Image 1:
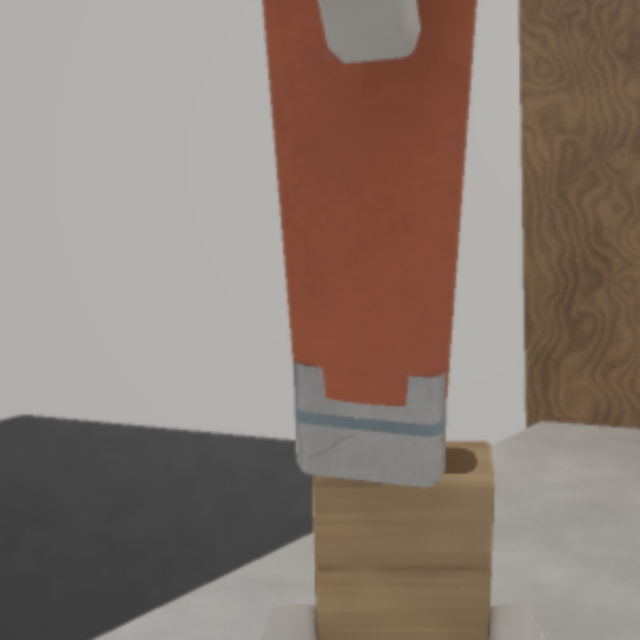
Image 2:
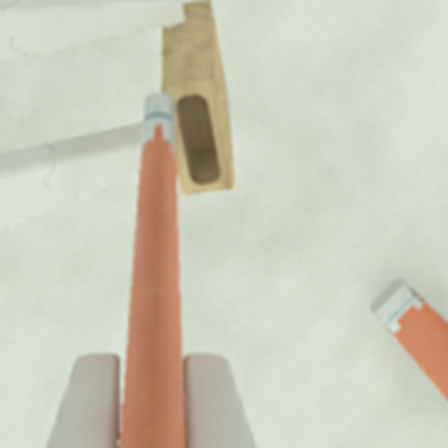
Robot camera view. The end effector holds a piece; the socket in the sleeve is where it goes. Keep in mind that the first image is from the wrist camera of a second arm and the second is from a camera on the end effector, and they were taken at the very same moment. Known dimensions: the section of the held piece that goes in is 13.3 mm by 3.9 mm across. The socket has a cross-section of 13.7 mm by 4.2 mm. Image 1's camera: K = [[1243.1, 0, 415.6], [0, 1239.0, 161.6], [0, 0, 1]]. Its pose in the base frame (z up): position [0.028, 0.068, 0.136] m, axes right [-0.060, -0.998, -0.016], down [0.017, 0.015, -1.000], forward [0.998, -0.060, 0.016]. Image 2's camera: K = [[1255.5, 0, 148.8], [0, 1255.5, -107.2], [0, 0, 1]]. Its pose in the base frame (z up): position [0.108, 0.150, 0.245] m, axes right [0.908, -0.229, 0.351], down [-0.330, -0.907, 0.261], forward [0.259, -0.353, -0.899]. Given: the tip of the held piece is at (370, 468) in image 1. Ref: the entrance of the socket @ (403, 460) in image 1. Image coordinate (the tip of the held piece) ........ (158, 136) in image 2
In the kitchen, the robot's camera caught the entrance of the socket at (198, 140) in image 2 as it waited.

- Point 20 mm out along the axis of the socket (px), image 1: (404, 268)
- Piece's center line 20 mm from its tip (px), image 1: (369, 267)
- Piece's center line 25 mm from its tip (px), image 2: (156, 262)
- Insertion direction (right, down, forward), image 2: [0.02, -0.37, 0.93]
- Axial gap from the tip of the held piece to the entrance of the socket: 0.24 cm
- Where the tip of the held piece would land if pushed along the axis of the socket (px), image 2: (159, 125)
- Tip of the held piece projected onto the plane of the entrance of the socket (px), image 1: (370, 490)

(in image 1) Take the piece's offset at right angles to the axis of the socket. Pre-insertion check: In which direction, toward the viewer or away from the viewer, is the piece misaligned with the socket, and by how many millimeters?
Toward the viewer, 4.6 mm

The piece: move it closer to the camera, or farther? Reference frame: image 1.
Farther

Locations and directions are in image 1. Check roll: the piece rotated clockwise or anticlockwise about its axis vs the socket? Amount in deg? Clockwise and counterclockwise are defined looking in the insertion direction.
10° clockwise

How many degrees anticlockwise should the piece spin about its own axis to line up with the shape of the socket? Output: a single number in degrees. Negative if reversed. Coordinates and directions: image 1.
+10

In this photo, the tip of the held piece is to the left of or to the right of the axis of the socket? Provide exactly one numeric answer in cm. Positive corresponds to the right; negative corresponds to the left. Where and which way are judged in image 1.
-0.30

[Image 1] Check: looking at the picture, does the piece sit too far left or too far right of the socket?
Too far left

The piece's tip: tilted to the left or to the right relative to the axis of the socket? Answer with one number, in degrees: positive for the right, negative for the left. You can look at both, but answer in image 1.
0

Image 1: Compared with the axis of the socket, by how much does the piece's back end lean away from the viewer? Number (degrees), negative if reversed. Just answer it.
0
